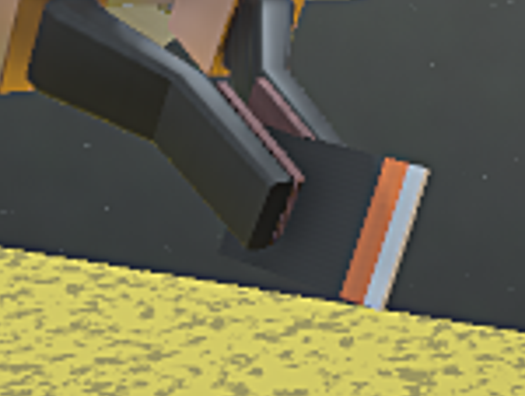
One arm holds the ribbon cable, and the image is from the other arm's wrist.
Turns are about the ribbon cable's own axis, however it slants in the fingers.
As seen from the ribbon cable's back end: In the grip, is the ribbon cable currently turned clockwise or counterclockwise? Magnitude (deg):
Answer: Counterclockwise, 23 degrees
